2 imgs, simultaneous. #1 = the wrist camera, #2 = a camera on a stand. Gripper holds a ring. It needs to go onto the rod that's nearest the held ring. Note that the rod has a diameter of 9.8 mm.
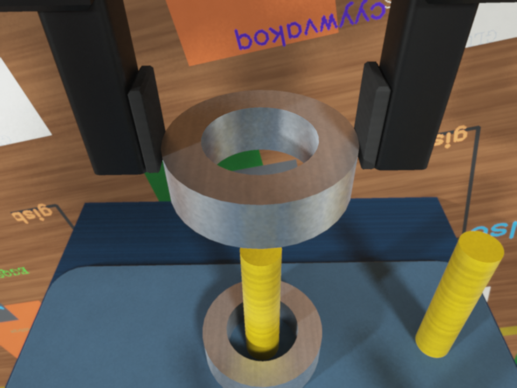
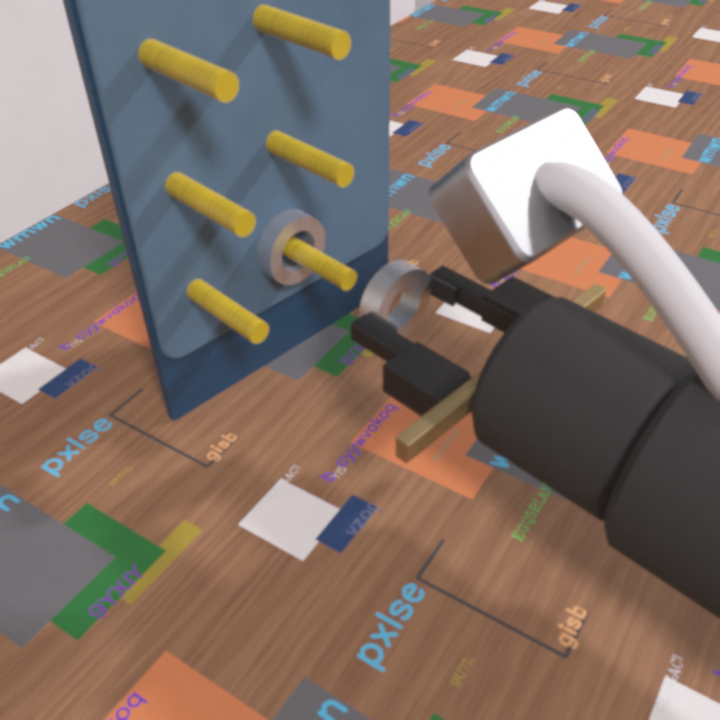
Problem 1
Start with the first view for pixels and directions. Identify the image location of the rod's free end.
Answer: (260,249)

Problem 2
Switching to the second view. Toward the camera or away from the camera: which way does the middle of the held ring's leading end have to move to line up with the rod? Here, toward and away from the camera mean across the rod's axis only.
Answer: away

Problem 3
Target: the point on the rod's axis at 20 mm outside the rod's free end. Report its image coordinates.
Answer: (381,299)

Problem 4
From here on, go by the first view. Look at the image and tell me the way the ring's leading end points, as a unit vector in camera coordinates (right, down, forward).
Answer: [0.02, 0.74, 0.67]

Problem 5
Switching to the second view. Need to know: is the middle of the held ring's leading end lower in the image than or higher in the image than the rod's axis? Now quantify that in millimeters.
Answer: 2.1 mm higher

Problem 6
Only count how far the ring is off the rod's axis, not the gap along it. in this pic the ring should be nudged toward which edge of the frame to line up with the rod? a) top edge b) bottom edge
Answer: b

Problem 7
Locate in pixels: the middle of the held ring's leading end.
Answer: (387,296)

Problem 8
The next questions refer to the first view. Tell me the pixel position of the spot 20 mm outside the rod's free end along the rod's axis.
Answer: (259,184)

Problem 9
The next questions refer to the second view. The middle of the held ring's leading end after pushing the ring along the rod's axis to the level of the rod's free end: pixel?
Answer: (348,274)

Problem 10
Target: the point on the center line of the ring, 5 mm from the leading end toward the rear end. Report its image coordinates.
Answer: (395,301)

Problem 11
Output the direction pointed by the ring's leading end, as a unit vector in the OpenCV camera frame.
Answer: [-0.71, -0.46, 0.53]

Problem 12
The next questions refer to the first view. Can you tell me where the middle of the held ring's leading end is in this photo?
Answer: (260,181)

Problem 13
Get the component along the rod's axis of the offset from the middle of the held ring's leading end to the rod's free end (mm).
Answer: 23.5

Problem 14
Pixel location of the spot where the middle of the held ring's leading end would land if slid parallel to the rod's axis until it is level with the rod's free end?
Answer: (261,260)

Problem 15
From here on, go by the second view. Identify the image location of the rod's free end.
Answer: (349,280)

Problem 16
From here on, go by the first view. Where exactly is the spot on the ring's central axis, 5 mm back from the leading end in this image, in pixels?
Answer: (260,160)

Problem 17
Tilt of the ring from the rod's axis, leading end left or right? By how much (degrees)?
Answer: 0.0 degrees
